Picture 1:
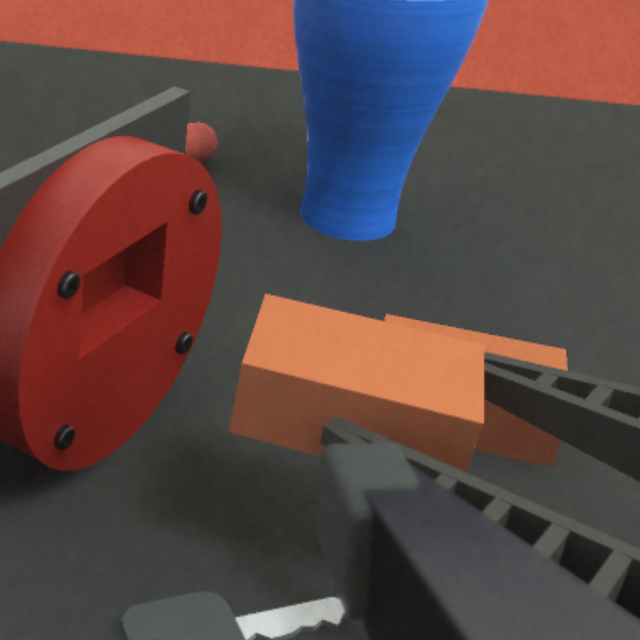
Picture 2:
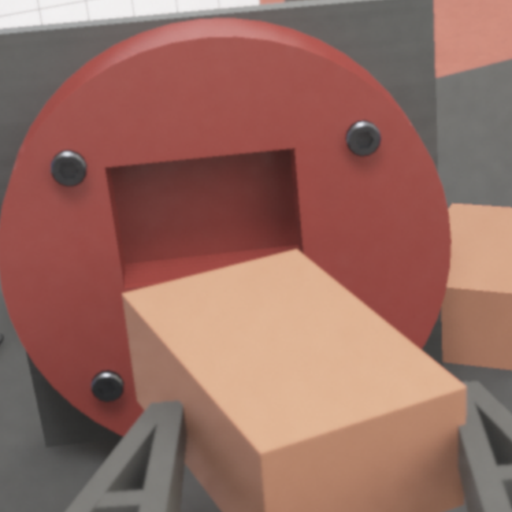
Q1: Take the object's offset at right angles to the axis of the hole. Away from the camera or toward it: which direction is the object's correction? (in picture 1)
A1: Toward the camera.

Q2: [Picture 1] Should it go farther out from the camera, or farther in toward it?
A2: Farther in toward the camera, 2.3 mm.

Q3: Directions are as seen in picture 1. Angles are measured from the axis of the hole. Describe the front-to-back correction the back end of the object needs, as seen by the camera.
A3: Leaning toward the camera

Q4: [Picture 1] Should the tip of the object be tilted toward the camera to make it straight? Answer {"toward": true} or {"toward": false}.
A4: {"toward": false}

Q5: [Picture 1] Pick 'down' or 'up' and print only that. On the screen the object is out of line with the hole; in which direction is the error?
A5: down

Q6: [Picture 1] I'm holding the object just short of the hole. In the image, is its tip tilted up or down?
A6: Down

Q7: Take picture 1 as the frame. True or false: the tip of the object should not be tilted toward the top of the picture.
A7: False
